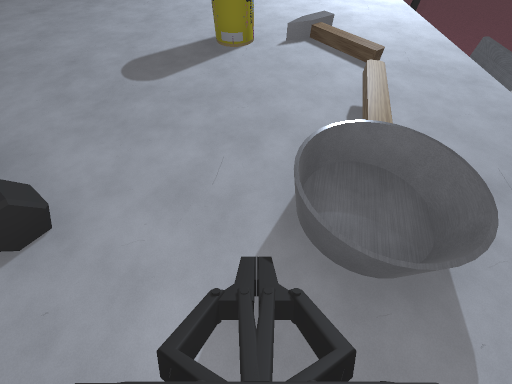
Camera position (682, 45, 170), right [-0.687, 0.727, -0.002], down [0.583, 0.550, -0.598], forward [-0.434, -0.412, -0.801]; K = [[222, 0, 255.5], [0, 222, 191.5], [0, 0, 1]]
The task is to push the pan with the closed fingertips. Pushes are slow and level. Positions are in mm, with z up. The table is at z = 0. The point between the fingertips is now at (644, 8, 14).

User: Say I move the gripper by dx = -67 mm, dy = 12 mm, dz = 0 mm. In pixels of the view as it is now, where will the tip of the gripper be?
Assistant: (323, 215)

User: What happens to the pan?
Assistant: It slides along with almost no turn.

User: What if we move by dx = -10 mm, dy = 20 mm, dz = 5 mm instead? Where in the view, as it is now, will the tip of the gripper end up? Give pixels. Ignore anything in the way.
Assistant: (288, 270)

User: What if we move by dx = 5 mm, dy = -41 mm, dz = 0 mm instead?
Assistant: (212, 232)

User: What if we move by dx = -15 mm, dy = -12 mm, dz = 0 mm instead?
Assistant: (258, 239)

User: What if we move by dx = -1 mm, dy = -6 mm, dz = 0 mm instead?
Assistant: (251, 257)

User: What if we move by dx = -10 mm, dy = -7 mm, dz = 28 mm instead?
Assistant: (259, 230)
